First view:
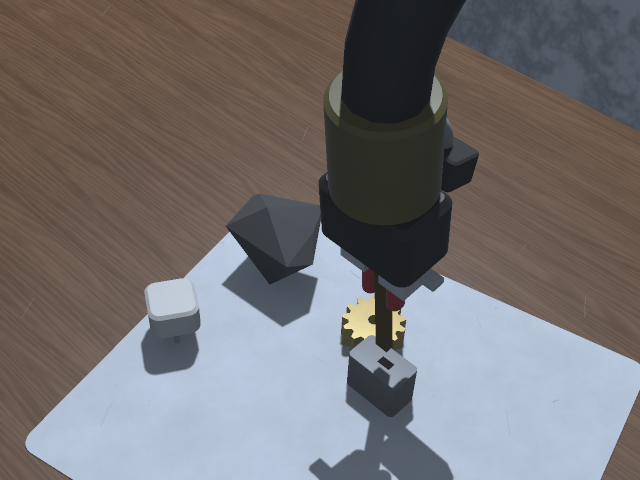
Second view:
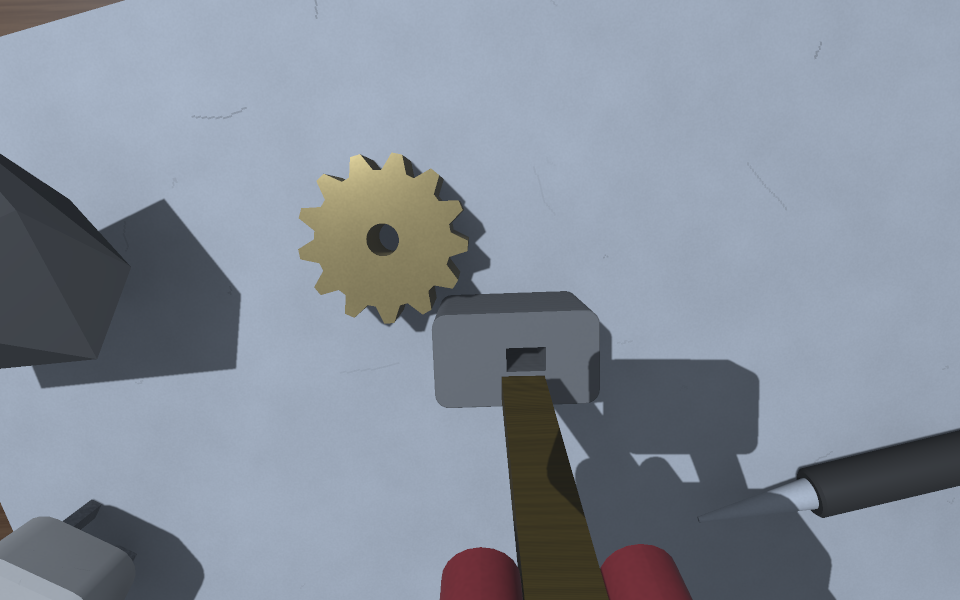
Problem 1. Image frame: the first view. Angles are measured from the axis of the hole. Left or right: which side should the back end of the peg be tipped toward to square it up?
Right
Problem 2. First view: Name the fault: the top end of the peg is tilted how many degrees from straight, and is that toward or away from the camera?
6 degrees toward the camera
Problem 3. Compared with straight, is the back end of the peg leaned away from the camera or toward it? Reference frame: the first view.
Toward the camera
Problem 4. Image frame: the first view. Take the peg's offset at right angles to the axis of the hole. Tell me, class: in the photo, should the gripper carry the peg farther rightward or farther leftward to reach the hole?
It should carry it farther rightward.
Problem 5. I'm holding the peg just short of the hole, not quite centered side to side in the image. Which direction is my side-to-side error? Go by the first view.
Leftward.
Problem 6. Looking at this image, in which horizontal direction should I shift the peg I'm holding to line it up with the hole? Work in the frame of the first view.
To the right.
